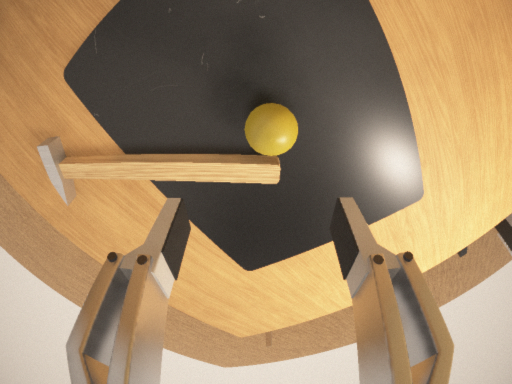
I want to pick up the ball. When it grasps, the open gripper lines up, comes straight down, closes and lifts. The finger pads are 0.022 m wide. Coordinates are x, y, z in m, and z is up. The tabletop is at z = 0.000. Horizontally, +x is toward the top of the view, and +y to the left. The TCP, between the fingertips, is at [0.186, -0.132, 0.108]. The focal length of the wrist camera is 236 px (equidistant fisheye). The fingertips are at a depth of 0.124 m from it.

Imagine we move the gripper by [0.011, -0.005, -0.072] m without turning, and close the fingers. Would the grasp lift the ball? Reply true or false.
false

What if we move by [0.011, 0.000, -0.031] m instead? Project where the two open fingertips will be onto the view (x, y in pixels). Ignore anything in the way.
[196, 166] and [324, 165]

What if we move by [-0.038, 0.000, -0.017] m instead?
[203, 237] and [315, 237]

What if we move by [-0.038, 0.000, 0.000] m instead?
[198, 256] and [320, 256]

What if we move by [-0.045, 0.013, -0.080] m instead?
[203, 191] and [288, 191]

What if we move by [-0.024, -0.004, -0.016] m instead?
[205, 225] and [325, 225]

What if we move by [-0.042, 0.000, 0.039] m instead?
[190, 312] and [329, 312]

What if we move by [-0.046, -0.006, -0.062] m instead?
[220, 205] and [311, 205]

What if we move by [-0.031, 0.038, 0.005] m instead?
[141, 252] and [262, 257]
